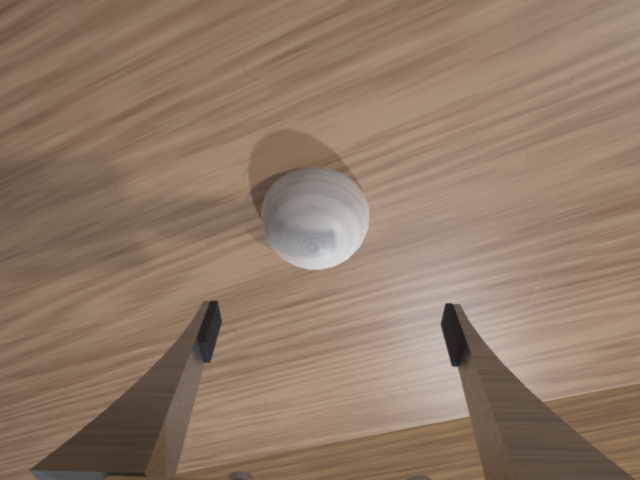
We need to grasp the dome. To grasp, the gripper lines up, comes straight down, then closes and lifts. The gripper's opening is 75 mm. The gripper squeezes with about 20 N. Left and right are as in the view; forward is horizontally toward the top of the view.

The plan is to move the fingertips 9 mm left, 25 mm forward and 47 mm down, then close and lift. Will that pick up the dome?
No.

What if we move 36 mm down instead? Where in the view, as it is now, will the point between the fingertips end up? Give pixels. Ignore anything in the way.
[331, 247]

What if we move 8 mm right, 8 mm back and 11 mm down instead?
[350, 305]

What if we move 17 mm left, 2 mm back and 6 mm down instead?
[282, 302]

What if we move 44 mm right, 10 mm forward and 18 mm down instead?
[455, 257]

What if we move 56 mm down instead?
[331, 220]

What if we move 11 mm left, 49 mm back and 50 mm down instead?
[308, 306]

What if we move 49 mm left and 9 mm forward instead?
[182, 288]
